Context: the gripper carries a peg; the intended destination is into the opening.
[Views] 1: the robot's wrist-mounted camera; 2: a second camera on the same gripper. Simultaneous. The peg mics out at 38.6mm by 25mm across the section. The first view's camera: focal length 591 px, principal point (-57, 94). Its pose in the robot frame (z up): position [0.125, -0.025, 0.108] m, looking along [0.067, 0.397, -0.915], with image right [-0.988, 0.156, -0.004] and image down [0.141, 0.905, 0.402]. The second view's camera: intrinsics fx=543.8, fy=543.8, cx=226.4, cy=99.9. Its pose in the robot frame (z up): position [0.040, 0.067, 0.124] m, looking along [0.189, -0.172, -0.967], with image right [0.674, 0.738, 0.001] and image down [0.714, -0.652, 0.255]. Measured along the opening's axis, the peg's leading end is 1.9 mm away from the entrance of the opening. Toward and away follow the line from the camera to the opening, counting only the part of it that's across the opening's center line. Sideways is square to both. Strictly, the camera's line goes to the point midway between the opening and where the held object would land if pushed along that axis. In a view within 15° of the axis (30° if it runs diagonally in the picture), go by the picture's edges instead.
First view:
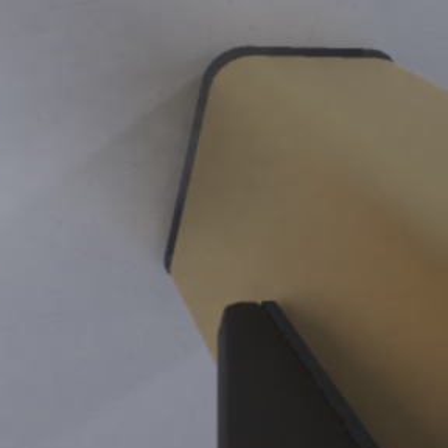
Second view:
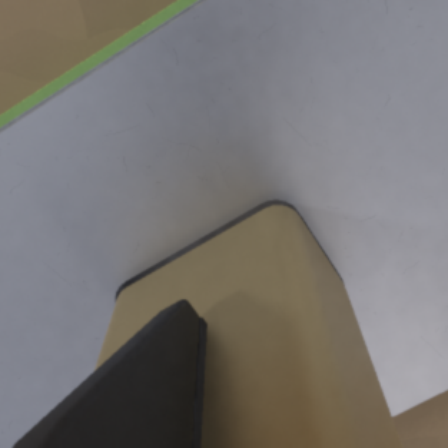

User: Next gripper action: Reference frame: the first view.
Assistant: It's lined up and straight, so push it straight in.
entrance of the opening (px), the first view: (271, 176)
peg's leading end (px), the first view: (277, 185)
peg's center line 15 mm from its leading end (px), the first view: (343, 255)
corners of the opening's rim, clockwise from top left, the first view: (209, 45), (406, 49), (322, 285), (158, 282)
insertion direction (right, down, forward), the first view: [0.00, -0.40, 0.92]
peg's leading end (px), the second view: (231, 300)
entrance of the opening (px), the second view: (229, 295)
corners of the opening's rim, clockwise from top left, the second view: (104, 293), (284, 190), (354, 296), (180, 389)
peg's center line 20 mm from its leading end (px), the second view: (232, 382)
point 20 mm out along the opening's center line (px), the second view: (230, 373)
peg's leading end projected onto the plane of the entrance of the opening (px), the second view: (231, 294)
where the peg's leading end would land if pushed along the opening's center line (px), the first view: (270, 178)
